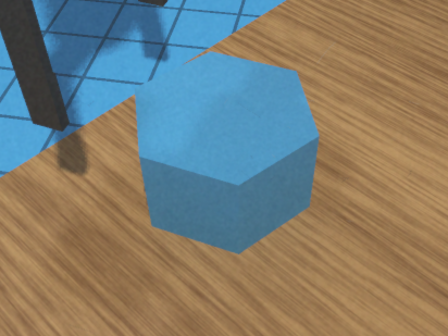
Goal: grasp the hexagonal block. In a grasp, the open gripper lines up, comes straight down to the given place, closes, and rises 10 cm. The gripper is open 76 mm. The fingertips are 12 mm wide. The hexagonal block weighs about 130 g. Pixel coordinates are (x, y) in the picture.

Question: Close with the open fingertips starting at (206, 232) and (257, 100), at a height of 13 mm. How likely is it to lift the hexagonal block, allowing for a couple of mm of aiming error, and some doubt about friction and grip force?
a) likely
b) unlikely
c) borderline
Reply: a
